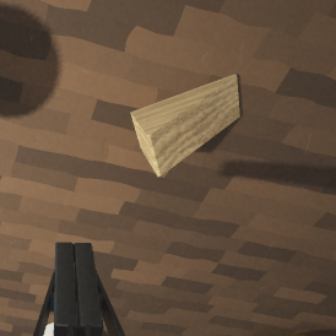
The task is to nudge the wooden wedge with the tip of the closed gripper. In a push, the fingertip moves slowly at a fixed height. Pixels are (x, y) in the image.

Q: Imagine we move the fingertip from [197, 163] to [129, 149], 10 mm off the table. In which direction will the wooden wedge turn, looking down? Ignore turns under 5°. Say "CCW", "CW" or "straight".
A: CW
